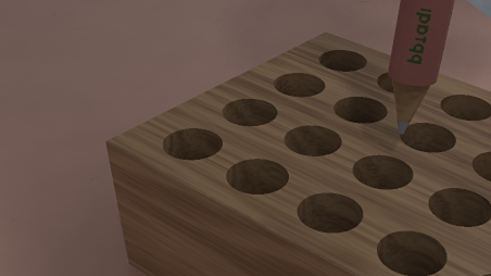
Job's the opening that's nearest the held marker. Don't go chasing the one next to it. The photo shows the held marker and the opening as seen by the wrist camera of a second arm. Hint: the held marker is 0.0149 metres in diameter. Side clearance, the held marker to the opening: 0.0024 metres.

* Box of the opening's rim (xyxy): [352, 155, 413, 189]
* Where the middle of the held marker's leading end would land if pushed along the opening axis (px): [396, 160]
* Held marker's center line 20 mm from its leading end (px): [413, 71]
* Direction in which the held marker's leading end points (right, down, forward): [-0.10, 0.77, 0.63]
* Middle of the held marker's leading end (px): [401, 133]
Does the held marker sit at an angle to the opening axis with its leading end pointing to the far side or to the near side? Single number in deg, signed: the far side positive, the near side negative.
-5.1
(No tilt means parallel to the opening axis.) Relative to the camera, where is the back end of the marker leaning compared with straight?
Away from the camera
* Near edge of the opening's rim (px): [380, 189]
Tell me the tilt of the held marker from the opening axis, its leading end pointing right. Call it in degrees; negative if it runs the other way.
-2.4
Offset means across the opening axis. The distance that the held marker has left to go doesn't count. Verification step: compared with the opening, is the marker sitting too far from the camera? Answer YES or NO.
YES
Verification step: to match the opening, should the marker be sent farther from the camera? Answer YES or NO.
NO
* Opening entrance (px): [382, 171]
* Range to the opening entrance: 22.0 cm
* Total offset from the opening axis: 8.6 mm
